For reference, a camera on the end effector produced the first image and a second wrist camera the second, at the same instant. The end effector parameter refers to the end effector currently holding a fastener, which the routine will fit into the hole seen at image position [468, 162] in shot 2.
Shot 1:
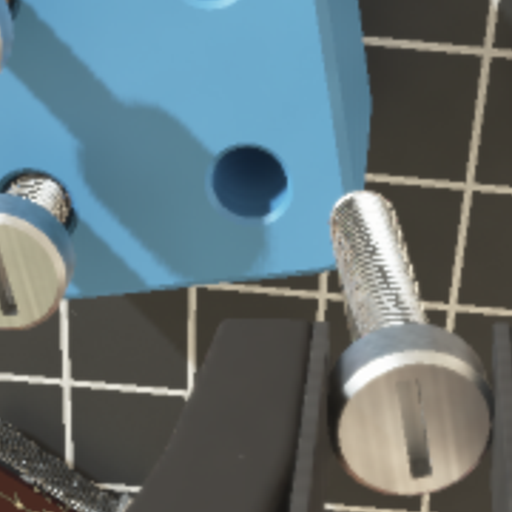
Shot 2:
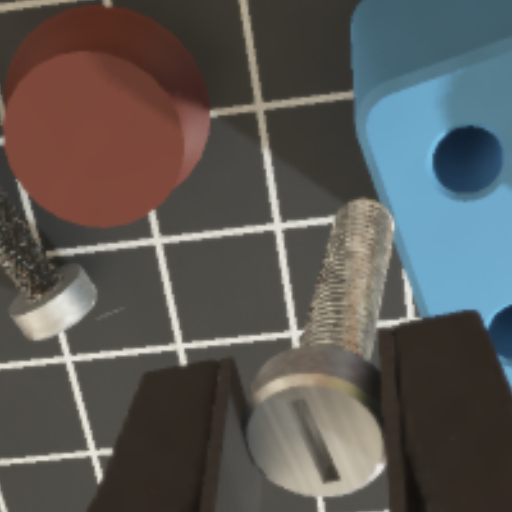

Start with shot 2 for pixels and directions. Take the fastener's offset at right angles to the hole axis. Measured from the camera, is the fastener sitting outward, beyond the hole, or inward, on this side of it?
Outward
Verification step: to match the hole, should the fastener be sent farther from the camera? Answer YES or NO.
NO
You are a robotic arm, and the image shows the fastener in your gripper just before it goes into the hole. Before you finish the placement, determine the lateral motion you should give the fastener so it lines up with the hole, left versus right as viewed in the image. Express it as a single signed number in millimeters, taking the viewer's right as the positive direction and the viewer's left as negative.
+14.4 mm
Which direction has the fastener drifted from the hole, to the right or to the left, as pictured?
It has drifted to the left.
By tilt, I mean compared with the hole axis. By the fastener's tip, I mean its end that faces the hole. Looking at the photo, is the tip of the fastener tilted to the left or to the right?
To the right.
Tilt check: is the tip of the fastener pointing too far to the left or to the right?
right
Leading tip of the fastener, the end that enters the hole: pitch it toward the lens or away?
Away
